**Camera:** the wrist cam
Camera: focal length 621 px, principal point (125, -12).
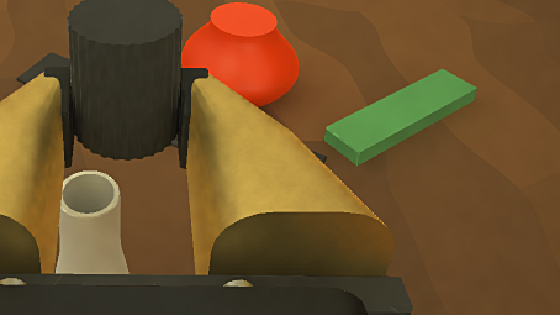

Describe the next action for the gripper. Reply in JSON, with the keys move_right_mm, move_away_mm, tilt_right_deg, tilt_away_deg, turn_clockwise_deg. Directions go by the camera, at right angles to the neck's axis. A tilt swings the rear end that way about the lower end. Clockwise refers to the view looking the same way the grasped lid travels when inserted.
{"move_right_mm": -9.8, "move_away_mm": 13.4, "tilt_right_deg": 0, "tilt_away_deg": -3, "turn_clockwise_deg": 0}
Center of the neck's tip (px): (88, 192)
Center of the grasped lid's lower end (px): (126, 125)
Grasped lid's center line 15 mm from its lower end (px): (125, 69)
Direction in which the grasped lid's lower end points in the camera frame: [0.01, 0.91, 0.42]
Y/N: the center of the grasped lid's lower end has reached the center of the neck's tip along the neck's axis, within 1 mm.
No
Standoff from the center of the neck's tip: 35 mm
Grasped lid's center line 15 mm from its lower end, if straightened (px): (126, 71)
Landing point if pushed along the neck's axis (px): (126, 231)
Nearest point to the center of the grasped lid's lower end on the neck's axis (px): (84, 90)
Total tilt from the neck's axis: 3.0°
